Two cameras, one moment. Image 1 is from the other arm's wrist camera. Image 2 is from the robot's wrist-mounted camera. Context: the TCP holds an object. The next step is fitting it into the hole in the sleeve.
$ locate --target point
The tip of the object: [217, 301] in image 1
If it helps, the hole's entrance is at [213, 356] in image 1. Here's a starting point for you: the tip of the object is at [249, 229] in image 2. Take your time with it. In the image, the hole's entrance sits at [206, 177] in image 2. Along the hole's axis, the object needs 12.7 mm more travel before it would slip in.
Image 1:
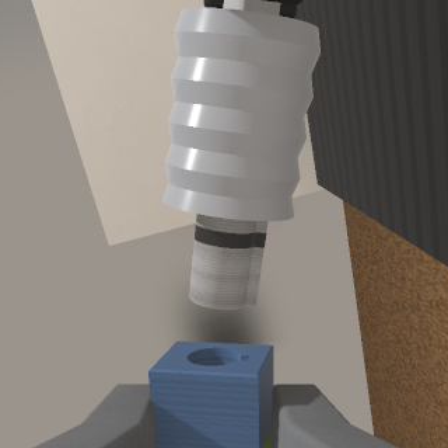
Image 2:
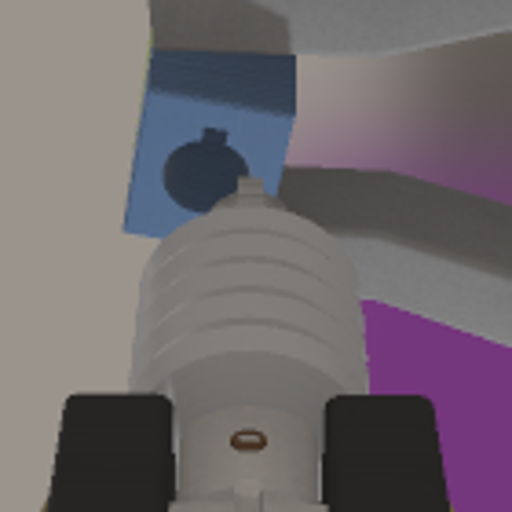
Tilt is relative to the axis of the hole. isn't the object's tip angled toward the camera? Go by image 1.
no
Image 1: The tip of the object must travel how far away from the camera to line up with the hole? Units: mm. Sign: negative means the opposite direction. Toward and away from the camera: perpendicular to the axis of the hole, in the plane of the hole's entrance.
5.9
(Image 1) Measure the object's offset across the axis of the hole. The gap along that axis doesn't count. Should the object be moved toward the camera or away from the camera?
away from the camera
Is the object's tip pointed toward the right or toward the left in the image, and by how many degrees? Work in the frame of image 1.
Toward the left, 8°
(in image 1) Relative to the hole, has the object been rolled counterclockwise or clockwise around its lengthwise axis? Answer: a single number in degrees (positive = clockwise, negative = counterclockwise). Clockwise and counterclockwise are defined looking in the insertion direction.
-11
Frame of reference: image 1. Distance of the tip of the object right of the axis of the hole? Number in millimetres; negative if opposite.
1.1
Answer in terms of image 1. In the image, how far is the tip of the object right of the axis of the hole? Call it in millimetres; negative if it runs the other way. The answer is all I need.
1.1
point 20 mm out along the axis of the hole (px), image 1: [209, 255]
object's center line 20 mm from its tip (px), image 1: [230, 186]
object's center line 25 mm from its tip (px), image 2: [249, 340]
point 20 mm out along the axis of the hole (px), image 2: [198, 276]
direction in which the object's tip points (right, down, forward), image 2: [0.01, -0.59, 0.81]
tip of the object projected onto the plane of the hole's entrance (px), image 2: [252, 168]
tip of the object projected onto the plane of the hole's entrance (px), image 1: [219, 366]
